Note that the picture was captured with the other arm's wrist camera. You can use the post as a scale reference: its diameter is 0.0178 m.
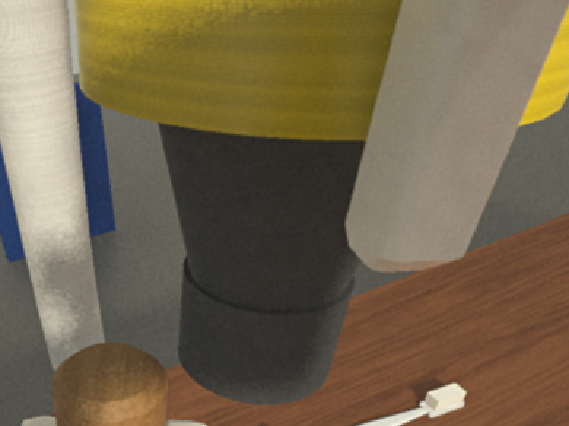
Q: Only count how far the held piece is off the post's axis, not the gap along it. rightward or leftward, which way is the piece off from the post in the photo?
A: rightward

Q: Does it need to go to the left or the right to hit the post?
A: left

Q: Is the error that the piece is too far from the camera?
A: Yes

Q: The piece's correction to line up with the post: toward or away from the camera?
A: Toward
